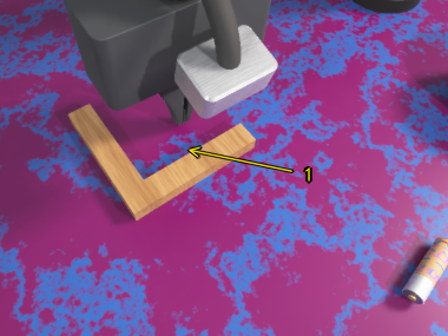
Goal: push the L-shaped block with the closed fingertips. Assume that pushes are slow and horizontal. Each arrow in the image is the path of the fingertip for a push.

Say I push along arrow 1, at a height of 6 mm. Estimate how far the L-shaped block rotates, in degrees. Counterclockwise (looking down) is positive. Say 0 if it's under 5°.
18
